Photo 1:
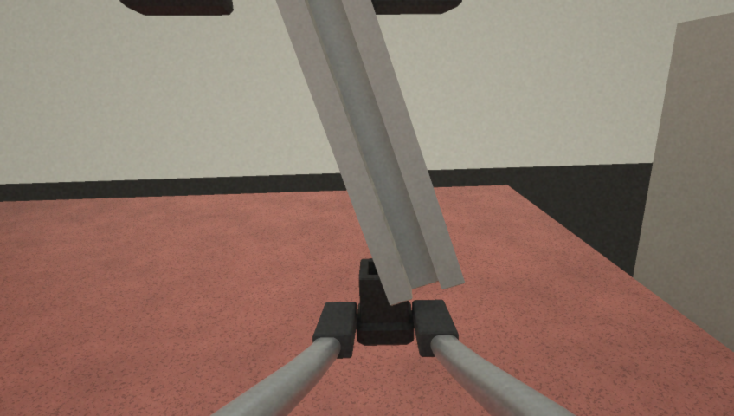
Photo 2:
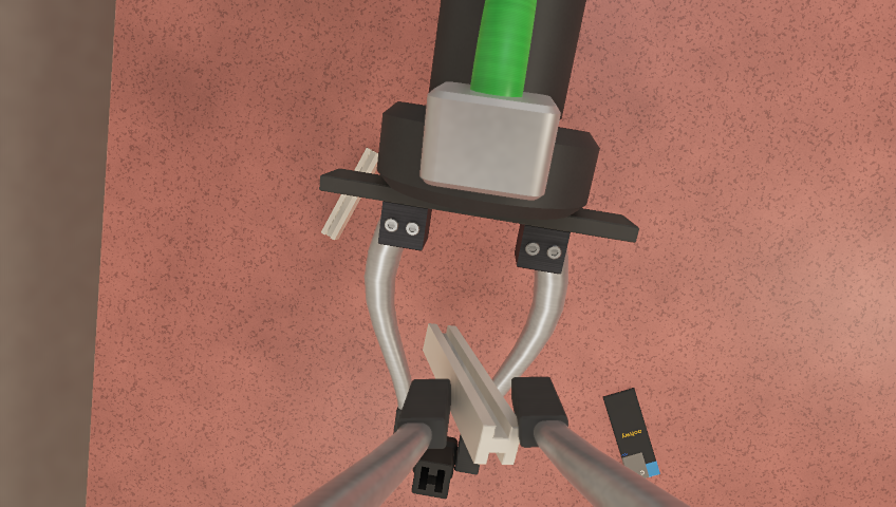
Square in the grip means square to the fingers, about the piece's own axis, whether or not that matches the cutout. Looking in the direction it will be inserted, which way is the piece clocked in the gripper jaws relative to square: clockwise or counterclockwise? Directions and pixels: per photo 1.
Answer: Clockwise
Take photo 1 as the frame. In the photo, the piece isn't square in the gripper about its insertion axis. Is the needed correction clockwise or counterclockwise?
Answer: Counterclockwise
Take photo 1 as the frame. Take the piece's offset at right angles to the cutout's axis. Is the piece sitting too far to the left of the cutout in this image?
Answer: No
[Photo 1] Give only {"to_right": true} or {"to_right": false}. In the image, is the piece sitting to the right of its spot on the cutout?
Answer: {"to_right": true}
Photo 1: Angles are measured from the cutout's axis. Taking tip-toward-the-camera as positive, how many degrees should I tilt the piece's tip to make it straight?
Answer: -5 degrees
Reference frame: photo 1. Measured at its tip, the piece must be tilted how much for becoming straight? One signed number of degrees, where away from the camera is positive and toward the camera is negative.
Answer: +5°
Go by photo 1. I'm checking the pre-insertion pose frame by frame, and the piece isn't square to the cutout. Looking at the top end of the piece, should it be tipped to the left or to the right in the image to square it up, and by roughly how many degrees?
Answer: To the right, about 18°
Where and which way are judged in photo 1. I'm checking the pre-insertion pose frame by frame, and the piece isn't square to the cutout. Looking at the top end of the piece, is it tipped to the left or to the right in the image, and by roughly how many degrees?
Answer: To the left, about 18°
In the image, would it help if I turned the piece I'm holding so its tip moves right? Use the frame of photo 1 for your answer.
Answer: No
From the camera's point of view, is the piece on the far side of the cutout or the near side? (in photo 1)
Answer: The near side
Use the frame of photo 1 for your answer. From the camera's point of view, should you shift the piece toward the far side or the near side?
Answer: The far side
